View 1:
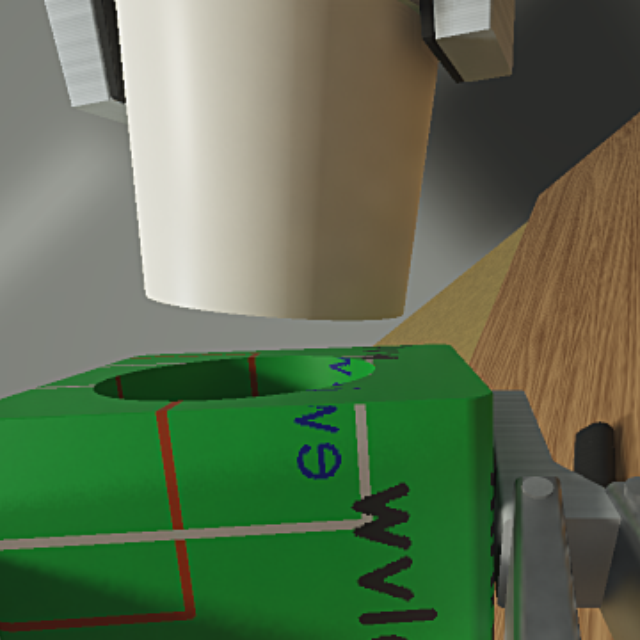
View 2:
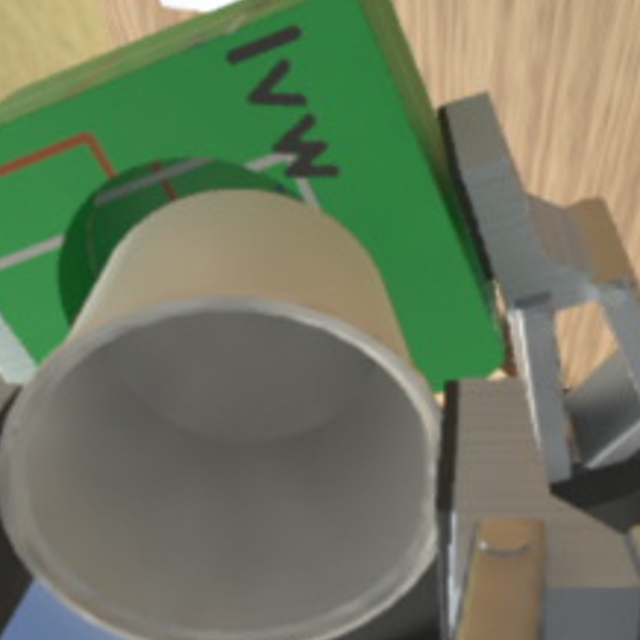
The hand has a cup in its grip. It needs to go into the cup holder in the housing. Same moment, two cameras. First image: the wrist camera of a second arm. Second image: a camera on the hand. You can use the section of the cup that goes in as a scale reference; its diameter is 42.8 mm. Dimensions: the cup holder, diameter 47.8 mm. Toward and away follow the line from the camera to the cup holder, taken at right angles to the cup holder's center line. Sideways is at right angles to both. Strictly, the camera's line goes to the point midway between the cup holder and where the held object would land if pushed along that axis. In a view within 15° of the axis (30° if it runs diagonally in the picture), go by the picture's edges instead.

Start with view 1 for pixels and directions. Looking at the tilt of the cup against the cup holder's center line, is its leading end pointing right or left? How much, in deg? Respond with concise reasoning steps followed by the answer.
Leading end at [281, 302]
30 mm back along its center line: [286, 113]
If it were straight, that would be at [264, 113]
The difference has a component of 21.3 px right
At about 6.39 px/mm, that's 21.3 / 6.39 = 3.3 mm
Its back end leans asin(3.3 / 30) = 6° that way, so its leading end points left
So: Left, 6 degrees

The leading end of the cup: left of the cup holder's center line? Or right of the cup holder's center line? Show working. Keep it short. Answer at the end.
Leading end at [281, 302], cup holder at [243, 373]
Gap along the axis ≈ 12.5 mm
Pushed straight in, it lands at [288, 372]
Its miss has a component of 45.0 px right
Scale that way ≈ 5.75 px/mm
Offset = 45.0 / 5.75 = 7.8 mm
So: Right

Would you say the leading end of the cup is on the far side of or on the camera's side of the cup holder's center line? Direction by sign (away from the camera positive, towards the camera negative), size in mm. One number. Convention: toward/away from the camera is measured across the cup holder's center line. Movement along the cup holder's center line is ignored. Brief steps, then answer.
View 1: leading end at [281, 302], cup holder at [243, 373]
View 2: leading end at [248, 326], cup holder at [211, 301]
Let g be the gap along the axis, d the offset away from view 1's camera, and s the offset to the right in view 1
s ≈ 7.8 mm
In view 1 it looks 11.9 mm out along the axis: 0.99 g + 0.15 d - 0.01 s = 11.9
In view 2 it looks 6.3 mm across the axis (right is positive): -0.87 d + 0.49 s = 6.3
Solving: g = 12.5 mm, d = -2.8 mm
So: -2.8

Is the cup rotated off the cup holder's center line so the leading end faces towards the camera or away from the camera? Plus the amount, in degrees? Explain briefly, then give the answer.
Leading end at [281, 302]
30 mm back along its center line: [286, 113]
If it were straight, that would be at [264, 113]
The difference has a component of 3.4 px towards the camera
At about 1.61 px/mm, that's 3.4 / 1.61 = 2.1 mm
Its back end leans asin(2.1 / 30) = 4° that way, so its leading end points away from the camera
So: Away, 4 degrees
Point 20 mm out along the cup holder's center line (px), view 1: [230, 259]
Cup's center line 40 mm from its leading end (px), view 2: [239, 477]
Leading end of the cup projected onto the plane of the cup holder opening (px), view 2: [260, 291]
